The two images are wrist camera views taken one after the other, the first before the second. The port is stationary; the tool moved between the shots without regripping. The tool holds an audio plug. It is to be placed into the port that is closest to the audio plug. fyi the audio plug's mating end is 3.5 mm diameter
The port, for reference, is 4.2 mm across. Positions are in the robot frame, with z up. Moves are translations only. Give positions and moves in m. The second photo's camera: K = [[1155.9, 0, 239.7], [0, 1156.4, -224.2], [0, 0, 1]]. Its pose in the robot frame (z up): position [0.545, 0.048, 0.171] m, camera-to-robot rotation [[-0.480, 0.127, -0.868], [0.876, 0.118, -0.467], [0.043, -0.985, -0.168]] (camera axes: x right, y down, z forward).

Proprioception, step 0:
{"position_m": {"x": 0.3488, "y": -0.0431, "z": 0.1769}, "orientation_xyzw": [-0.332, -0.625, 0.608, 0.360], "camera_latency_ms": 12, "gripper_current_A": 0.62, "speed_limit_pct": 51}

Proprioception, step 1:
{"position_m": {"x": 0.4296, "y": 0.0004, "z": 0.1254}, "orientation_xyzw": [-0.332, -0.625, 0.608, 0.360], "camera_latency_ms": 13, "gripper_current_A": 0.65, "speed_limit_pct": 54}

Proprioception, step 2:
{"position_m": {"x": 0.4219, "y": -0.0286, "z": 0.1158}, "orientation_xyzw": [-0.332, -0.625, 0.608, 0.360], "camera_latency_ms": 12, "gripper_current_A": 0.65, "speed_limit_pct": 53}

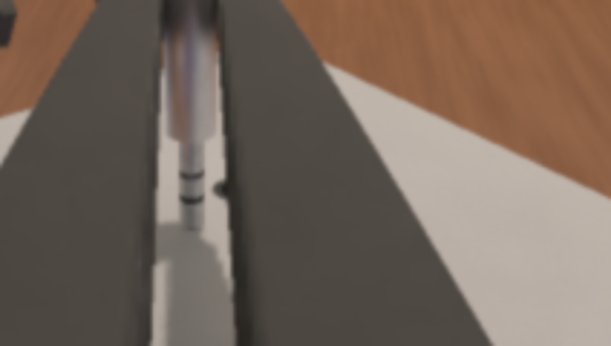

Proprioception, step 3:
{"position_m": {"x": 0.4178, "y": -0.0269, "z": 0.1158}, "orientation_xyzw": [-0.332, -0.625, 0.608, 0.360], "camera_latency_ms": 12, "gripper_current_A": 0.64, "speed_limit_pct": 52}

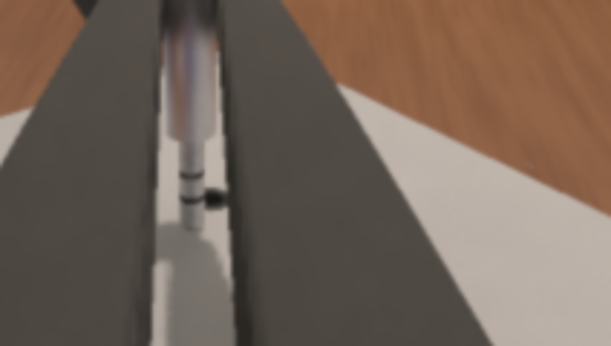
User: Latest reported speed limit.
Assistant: 52%
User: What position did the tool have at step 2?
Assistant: {"x": 0.4219, "y": -0.0286, "z": 0.1158}
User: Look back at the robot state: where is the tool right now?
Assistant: {"x": 0.4178, "y": -0.0269, "z": 0.1158}
